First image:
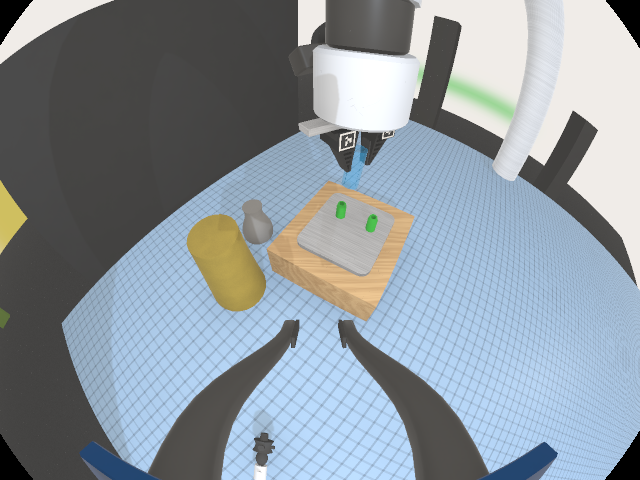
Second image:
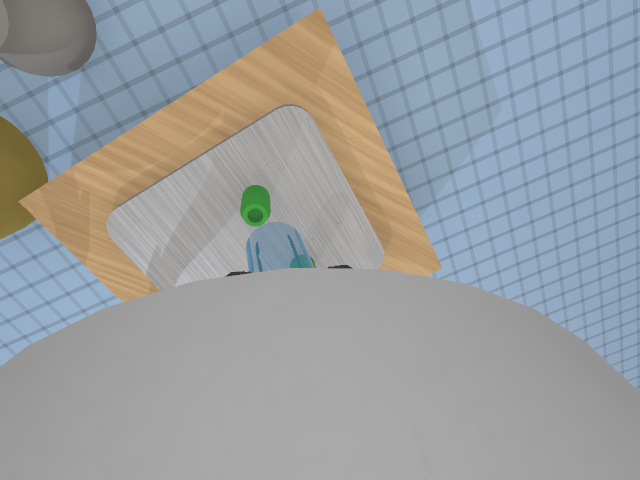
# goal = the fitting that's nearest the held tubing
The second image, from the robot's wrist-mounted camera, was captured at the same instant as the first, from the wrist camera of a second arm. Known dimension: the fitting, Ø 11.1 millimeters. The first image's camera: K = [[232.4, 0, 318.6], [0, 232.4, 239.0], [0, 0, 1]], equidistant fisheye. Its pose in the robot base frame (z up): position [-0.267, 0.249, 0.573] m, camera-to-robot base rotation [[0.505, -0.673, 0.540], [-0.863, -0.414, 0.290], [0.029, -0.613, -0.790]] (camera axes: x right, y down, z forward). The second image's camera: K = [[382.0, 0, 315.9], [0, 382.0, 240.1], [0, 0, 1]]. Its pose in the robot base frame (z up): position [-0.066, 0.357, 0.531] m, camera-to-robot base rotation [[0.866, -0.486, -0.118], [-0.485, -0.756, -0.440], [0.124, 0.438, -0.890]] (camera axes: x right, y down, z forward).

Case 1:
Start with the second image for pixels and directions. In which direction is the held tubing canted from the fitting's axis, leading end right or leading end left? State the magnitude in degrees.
6° left

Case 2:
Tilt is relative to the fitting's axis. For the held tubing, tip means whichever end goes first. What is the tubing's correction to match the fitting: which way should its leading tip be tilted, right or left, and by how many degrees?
Right, 6 degrees

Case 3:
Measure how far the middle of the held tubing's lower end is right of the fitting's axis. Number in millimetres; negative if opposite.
6.1

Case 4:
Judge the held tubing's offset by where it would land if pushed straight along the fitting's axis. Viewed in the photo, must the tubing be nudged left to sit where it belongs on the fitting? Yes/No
Yes

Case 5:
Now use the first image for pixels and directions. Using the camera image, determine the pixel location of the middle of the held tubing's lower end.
(349,184)

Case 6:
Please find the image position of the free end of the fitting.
(342,203)

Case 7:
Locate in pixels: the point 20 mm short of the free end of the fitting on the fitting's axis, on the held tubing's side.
(343,189)

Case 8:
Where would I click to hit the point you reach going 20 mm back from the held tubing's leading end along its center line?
(353,167)

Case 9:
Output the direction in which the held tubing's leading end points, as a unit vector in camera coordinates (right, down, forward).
[-0.12, 0.65, 0.75]

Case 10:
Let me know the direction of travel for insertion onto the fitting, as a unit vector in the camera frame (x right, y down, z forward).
[-0.03, 0.61, 0.79]

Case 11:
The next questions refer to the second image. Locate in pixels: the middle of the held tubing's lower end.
(274,247)

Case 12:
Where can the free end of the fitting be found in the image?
(255,215)

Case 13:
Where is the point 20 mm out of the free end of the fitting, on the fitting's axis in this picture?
(254,240)

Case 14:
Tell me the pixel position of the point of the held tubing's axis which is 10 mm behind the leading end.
(279,263)

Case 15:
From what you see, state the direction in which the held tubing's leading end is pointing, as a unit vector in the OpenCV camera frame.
[-0.22, -0.43, 0.87]

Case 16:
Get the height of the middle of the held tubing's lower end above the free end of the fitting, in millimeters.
24.4

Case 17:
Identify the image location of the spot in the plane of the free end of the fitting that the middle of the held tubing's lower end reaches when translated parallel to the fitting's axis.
(272,216)

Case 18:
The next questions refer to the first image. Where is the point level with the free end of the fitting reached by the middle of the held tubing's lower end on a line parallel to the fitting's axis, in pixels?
(347,202)
